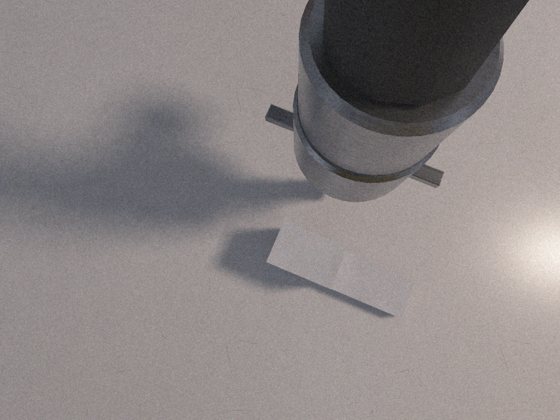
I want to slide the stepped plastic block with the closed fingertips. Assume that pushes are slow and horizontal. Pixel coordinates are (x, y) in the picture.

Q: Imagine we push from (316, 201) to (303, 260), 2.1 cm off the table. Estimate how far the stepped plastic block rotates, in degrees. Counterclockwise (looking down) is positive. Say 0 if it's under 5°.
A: 21
